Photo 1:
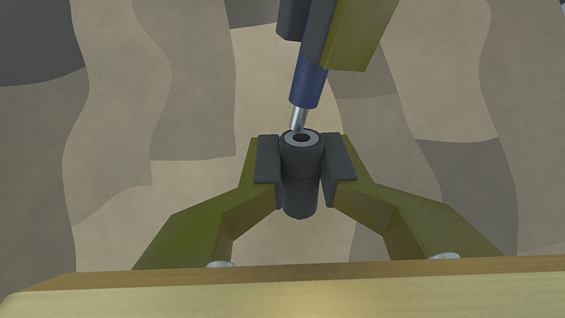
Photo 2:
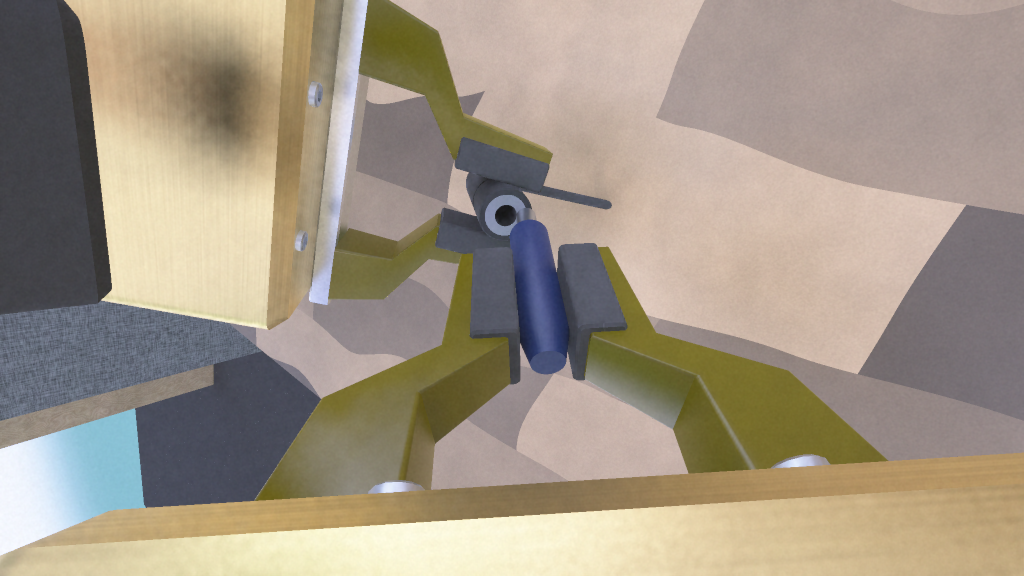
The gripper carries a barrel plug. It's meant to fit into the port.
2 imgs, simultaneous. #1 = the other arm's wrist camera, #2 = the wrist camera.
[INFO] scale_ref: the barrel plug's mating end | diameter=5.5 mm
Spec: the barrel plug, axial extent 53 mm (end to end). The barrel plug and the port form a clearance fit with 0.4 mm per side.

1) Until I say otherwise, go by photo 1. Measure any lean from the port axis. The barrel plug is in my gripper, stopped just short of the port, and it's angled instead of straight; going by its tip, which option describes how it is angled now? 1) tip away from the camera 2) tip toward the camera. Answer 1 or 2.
1
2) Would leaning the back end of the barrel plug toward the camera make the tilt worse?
Yes
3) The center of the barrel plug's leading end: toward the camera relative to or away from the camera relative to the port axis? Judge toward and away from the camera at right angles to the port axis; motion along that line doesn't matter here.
away
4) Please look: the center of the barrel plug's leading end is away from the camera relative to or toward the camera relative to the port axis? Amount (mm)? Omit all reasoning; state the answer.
5.1 mm away
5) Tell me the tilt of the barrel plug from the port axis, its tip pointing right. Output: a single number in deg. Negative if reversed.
-13
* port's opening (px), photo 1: [301, 137]
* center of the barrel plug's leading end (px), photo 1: [295, 129]
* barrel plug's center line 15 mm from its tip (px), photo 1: [306, 90]
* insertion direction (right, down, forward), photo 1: [0.02, 0.81, 0.58]
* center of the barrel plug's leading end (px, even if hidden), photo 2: [525, 215]
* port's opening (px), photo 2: [505, 215]
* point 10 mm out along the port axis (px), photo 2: [513, 228]
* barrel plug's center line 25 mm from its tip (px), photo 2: [533, 269]
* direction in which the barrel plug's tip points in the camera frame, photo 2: [-0.05, -0.64, 0.77]
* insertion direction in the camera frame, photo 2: [-0.20, -0.49, 0.85]
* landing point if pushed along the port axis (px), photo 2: [525, 214]
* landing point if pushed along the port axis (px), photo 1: [295, 130]
